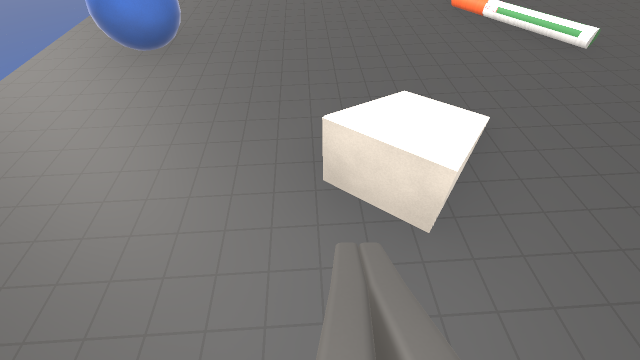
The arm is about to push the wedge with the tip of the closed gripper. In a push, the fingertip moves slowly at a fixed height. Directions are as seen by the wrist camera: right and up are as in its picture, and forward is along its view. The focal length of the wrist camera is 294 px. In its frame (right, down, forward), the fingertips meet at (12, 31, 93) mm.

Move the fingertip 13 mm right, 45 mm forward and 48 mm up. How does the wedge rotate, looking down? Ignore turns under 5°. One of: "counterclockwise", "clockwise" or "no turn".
clockwise

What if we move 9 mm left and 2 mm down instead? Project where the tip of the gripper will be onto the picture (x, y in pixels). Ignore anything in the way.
(327, 284)

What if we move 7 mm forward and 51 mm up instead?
(354, 119)

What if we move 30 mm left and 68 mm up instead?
(262, 63)

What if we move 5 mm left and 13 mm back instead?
(344, 292)

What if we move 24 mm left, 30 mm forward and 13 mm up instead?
(292, 221)
